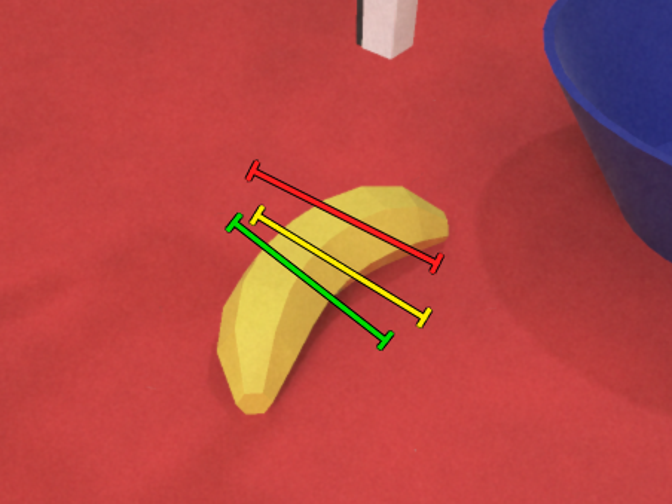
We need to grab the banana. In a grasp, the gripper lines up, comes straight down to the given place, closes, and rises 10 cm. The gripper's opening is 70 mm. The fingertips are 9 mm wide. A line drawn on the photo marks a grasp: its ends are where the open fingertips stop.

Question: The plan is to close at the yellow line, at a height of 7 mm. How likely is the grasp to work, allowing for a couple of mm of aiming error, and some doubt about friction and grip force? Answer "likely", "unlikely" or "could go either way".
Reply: likely
